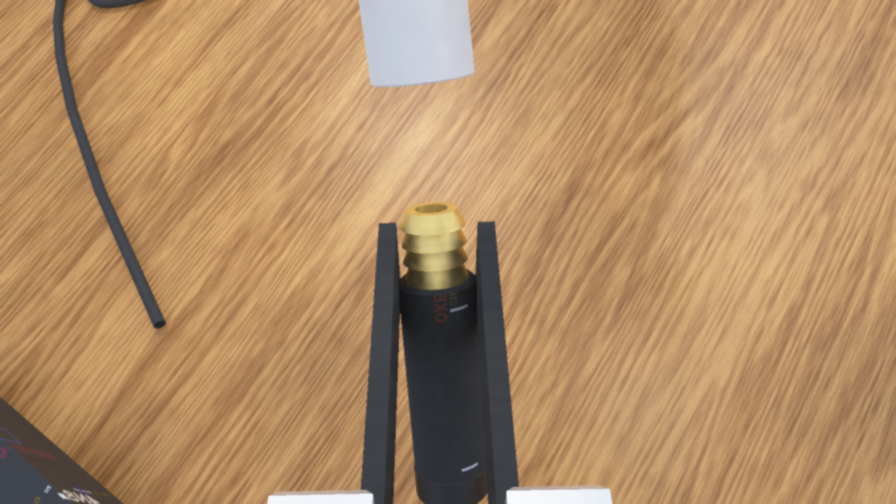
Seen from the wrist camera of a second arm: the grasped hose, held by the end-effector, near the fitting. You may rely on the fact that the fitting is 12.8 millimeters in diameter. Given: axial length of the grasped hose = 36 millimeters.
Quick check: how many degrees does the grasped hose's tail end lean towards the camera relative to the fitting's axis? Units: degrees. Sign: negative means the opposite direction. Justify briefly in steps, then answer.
If it were straight, the grasped hose would be seen about 86° from end-on
It's seen about 85° from end-on
Its tail end leans 86 - 85 = 1° closer to the camera, so its leading end points farther from the camera
So: 1
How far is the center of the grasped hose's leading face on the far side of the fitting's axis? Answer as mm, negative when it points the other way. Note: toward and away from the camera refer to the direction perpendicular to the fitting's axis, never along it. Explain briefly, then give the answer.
Leading end at (422, 79), fitting at (431, 208)
Gap along the axis ≈ 24.9 mm
Pushed straight on, it lands at (433, 222)
Its miss has a component of 14.3 px closer to the camera
Scale that way ≈ 1.44 px/mm
Offset = 14.3 / 1.44 = 9.9 mm
So: -9.9
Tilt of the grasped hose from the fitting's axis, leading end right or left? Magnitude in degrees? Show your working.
Leading end at (422, 79)
10 mm back along its center line: (415, 16)
If it were straight, that would be at (418, 16)
The difference has a component of 2.8 px left
At about 6.17 px/mm, that's 2.8 / 6.17 = 0.5 mm
Its tail end leans asin(0.5 / 10) = 3° that way, so its leading end points right
So: 3° right
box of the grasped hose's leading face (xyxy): [371, 71, 474, 87]
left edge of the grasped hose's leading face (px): (371, 85)
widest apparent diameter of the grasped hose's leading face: 104 px
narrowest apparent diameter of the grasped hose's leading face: 10 px
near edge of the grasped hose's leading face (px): (423, 84)
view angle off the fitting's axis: 75°
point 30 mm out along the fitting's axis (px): (419, 45)
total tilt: 3°
